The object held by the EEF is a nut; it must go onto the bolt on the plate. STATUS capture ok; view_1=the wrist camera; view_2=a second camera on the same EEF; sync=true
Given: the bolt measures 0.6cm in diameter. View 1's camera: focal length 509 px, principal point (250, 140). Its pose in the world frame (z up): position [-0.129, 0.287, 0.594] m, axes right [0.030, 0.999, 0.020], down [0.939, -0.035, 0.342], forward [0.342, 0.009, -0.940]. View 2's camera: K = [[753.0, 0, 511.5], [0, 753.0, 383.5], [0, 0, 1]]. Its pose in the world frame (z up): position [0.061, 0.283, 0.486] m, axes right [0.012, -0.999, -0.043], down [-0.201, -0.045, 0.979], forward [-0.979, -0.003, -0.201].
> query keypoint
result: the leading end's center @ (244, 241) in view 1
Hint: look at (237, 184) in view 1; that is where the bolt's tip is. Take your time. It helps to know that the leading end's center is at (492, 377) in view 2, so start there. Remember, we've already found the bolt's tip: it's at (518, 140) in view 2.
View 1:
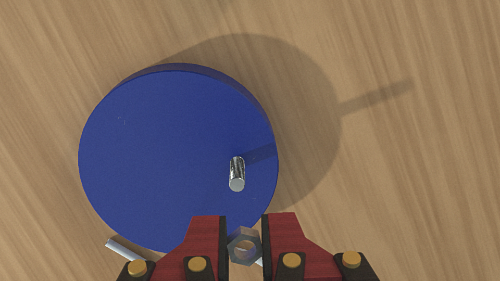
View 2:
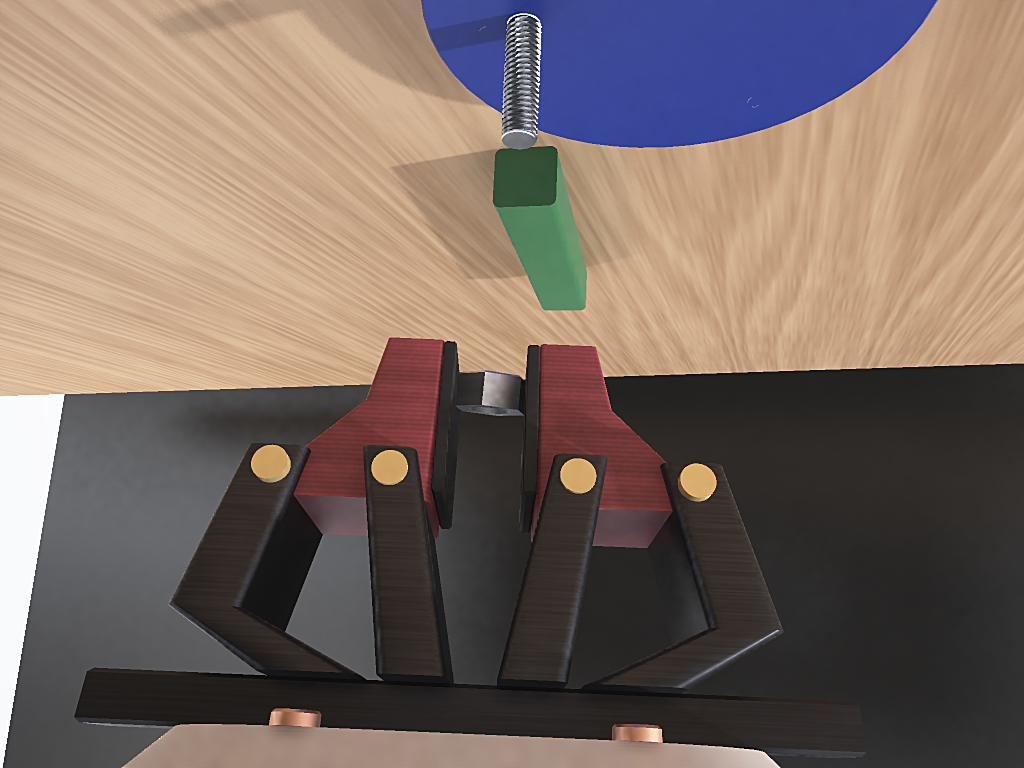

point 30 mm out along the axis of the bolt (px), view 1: (236, 225)
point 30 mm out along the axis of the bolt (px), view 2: (510, 319)
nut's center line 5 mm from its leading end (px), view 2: (489, 409)
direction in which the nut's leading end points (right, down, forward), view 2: [0.09, -0.98, 0.17]
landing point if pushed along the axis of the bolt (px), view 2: (504, 139)
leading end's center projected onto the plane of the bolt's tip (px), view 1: (243, 185)
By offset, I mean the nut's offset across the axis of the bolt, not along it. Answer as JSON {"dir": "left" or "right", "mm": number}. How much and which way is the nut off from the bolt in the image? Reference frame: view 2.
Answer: {"dir": "left", "mm": 2}
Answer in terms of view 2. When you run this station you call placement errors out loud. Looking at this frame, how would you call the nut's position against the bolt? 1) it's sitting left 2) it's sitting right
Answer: 1
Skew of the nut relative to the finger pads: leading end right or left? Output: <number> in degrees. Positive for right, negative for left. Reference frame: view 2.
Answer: 3
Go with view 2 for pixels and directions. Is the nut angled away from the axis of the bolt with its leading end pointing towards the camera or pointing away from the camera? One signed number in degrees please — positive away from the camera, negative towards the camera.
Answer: -2
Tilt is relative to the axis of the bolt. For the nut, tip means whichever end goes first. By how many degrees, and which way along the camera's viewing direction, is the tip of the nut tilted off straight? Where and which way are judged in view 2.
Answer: 2° toward the camera
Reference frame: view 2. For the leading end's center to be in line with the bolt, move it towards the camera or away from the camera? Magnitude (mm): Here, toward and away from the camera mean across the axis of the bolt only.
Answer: 0 mm
